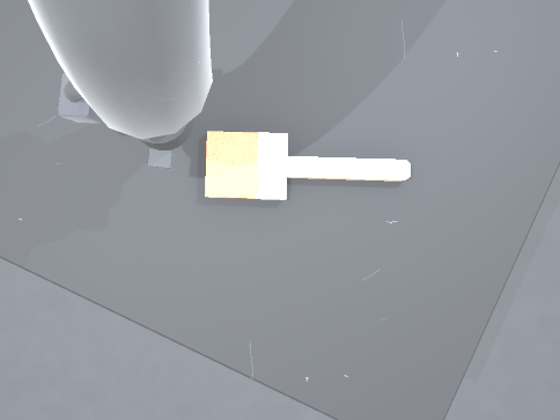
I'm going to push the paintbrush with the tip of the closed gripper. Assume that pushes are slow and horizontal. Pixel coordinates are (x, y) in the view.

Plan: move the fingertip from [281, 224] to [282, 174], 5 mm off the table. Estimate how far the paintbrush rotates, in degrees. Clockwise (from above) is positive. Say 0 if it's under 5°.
0
